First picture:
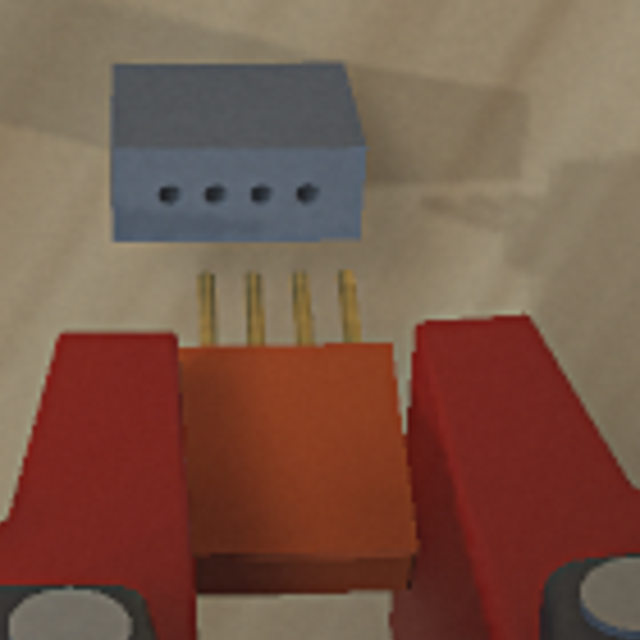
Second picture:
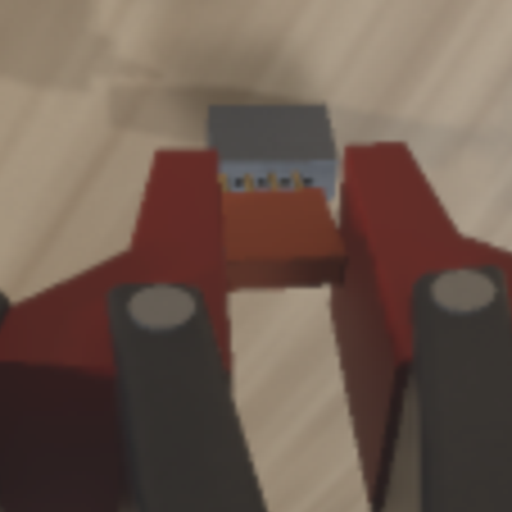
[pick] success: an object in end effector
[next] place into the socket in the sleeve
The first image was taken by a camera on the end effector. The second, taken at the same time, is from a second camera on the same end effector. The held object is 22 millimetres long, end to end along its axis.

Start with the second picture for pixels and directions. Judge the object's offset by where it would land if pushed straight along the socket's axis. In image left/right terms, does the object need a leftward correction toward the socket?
No
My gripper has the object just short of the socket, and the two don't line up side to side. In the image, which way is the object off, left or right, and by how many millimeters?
Left, 1.4 mm
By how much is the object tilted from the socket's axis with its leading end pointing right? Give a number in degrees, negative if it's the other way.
-3
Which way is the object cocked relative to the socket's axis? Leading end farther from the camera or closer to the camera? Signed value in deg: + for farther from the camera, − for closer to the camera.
13
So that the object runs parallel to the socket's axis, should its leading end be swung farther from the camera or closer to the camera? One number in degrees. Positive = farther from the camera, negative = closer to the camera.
-13
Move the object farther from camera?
Yes
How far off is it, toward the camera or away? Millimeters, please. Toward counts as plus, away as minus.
+3.9 mm
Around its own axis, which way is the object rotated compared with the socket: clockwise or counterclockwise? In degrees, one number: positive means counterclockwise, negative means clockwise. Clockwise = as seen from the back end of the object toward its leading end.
1
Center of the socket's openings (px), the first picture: (239, 196)
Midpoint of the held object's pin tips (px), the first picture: (276, 277)
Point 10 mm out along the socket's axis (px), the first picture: (252, 287)
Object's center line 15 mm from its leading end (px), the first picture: (290, 478)
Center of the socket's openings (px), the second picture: (273, 182)
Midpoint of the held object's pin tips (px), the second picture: (259, 176)
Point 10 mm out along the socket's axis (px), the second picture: (280, 241)
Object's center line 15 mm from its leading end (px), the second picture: (275, 241)
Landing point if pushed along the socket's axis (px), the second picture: (257, 158)
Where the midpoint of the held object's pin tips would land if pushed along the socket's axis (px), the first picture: (271, 249)
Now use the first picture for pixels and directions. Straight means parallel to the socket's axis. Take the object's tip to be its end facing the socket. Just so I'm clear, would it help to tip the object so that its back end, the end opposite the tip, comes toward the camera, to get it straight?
Yes
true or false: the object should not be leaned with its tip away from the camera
false
